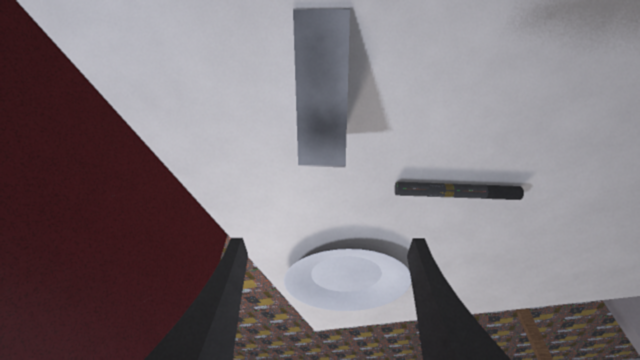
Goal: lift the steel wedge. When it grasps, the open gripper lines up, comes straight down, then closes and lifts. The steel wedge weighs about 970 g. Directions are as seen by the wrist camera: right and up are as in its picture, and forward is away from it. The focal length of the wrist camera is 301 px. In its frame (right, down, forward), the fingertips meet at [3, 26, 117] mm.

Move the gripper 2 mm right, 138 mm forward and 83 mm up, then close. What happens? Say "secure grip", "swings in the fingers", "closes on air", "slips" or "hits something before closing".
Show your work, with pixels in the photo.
Open fingertips: [288, 113] and [363, 112]
Their height above the table: 24 mm
Way in: clear.
The fingers overlap it by 13 mm from their tips.
Width at the pads: 41 mm
Once gripped, the pads press on it head-on.
Weight: about 970 g
Center of mass: [321, 107], 1 mm horizontally from the middle of where it's gripped
The pads can hold that.
Answer: secure grip

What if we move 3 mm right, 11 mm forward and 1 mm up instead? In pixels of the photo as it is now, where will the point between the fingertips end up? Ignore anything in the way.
[334, 238]
